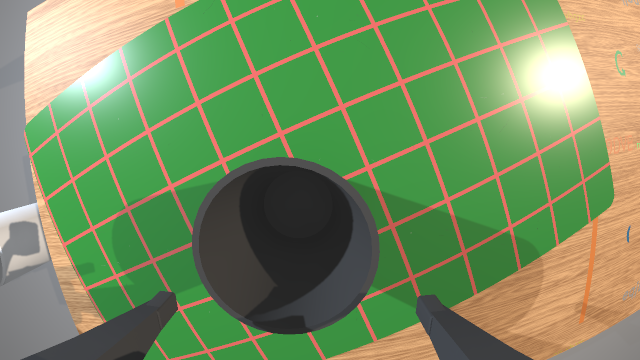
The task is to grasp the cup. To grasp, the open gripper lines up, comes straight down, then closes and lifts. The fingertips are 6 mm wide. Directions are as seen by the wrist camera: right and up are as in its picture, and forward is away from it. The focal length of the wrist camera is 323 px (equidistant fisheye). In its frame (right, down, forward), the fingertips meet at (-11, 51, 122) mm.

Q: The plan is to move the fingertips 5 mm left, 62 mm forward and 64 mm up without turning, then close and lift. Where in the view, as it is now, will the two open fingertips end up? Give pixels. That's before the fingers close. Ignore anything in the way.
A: (208, 159) and (379, 158)

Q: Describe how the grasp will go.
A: It slips out as the fingers close.

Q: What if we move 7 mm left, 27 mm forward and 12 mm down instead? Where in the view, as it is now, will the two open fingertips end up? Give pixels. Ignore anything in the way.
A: (188, 303) and (385, 308)

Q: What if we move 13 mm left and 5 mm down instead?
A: (152, 308) and (384, 317)
